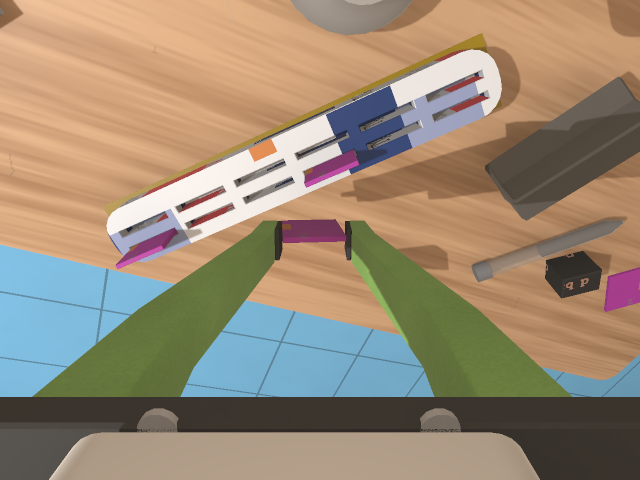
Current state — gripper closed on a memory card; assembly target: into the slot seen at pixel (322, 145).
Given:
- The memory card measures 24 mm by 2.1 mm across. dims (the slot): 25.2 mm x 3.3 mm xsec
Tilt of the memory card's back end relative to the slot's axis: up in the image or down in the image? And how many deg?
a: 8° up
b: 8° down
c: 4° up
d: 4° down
a
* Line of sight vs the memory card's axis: 13°
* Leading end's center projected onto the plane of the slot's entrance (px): [308, 211]
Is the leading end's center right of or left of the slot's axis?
Left
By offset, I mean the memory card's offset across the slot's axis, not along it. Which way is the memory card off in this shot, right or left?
It's off to the left.
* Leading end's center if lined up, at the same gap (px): [322, 151]
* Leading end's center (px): [308, 222]
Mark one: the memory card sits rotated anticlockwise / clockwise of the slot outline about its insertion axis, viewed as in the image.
clockwise
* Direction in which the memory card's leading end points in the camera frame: [-0.10, -0.25, 0.96]
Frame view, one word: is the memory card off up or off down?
down
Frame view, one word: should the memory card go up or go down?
up
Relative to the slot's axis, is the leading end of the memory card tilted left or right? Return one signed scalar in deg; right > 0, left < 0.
-5
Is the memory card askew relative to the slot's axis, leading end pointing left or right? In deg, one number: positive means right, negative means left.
-5
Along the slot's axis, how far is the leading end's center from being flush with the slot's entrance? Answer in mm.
Can't tell exactly from nearly end-on: probably 9 to 31 mm. A side view would settle it.
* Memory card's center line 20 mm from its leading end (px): [312, 232]
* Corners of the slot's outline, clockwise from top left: [294, 153], [346, 130], [349, 137], [297, 160]
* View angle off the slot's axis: 11°
